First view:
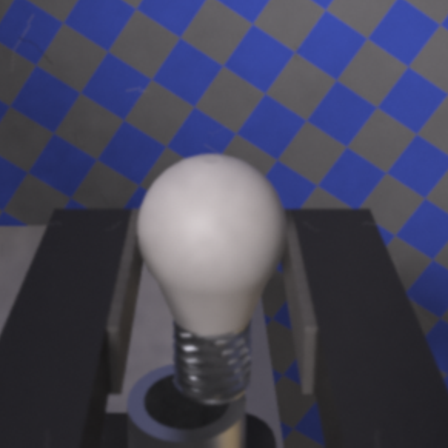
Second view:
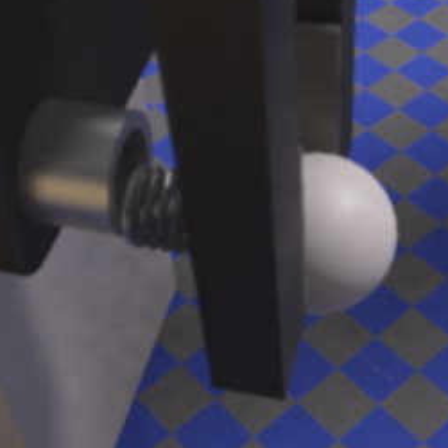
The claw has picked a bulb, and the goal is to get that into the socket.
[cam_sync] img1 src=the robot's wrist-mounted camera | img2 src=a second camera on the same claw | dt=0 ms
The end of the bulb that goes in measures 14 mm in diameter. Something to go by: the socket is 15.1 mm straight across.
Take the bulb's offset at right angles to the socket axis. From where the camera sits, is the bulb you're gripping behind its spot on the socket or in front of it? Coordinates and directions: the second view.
In front
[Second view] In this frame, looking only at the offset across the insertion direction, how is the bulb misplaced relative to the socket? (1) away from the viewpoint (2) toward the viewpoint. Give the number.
2
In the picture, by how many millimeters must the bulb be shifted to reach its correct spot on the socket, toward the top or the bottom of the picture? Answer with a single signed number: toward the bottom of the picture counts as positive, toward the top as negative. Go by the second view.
-4.9 mm
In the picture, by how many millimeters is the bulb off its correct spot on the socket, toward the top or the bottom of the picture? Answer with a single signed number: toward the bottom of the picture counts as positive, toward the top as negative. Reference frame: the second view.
+4.9 mm
